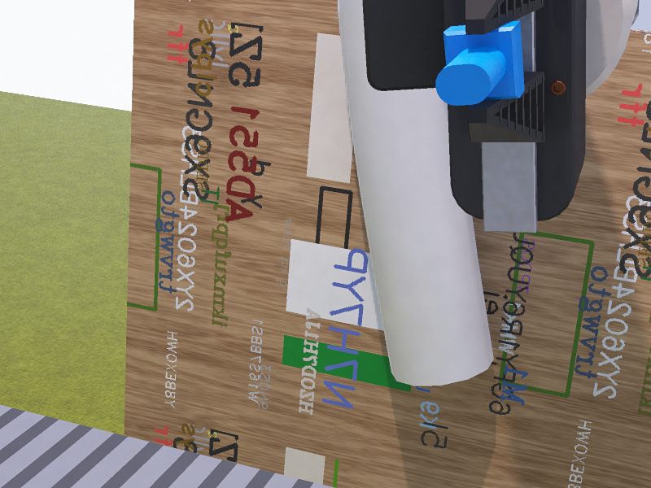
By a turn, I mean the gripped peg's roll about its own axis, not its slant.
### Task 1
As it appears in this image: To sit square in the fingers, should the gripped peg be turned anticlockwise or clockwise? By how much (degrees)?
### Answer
3° clockwise
